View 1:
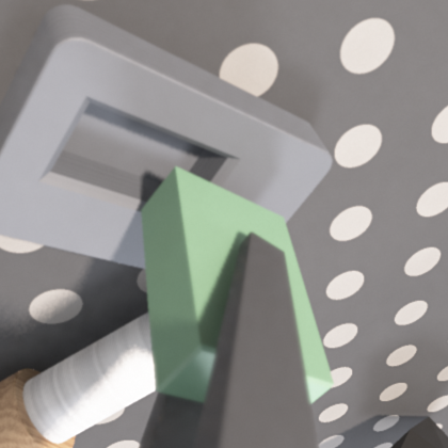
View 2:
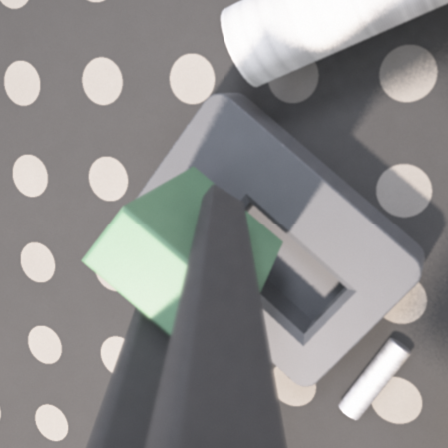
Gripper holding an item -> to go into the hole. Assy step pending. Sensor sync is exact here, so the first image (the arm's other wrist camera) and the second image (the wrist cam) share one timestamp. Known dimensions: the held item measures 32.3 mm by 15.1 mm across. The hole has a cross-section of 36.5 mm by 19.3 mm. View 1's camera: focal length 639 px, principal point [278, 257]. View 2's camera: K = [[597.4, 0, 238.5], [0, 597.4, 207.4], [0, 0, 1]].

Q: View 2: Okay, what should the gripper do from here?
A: Tilt the item's back end 9° left, pivoting on its tip. Shift the item 14 mm right and 14 mm toward the bottom of the picture. Then slide it straight in.
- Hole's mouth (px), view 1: [145, 169]
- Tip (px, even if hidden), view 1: [214, 211]
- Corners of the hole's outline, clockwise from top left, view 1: [91, 107], [230, 162], [188, 219], [51, 177]
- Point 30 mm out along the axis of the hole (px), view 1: [177, 260]
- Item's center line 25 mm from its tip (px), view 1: [228, 286]
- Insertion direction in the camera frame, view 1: [-0.35, -0.69, 0.63]
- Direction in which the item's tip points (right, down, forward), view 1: [-0.20, -0.71, 0.68]
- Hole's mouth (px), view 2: [275, 270]
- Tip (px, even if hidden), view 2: [222, 223]
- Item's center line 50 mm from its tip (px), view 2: [166, 284]
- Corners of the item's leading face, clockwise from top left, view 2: [194, 169], [280, 241], [249, 276], [165, 205]
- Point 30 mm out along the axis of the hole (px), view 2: [238, 306]
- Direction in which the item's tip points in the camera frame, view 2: [0.20, -0.22, 0.96]
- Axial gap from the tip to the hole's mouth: 5 mm
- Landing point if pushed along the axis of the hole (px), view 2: [228, 219]
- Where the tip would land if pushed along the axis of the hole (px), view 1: [208, 199]
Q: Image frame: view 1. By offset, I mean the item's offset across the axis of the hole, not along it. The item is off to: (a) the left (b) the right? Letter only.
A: b
